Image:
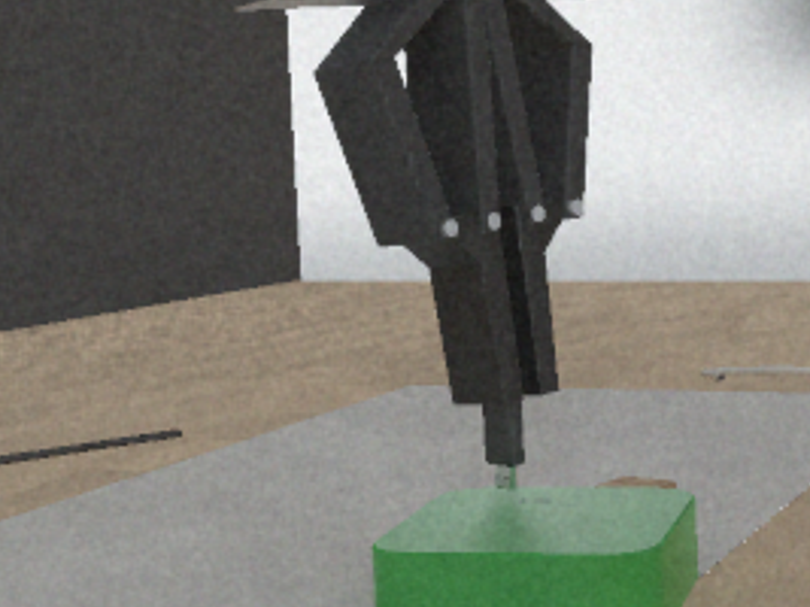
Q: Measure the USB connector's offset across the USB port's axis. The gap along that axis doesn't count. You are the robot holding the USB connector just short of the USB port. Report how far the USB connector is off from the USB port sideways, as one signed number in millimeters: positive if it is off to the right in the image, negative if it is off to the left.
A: -7.9 mm
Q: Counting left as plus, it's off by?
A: 7.9 mm
